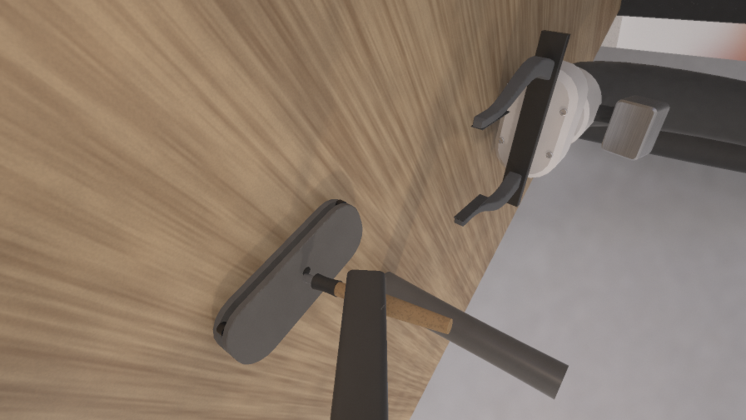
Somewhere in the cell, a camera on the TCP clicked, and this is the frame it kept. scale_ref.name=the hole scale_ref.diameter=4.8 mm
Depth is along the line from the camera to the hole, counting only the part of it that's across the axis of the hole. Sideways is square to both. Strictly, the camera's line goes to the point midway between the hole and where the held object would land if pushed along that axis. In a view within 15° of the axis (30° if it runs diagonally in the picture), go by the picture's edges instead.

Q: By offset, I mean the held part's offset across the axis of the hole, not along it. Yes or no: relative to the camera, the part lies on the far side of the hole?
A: No
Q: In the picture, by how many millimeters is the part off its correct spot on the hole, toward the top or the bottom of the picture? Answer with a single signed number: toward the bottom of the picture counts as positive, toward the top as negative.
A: +2.7 mm
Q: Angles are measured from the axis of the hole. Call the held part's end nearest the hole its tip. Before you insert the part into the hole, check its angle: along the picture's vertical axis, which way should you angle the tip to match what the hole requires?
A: Up
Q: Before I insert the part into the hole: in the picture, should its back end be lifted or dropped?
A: Dropped
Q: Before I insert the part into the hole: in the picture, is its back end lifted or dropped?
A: Lifted
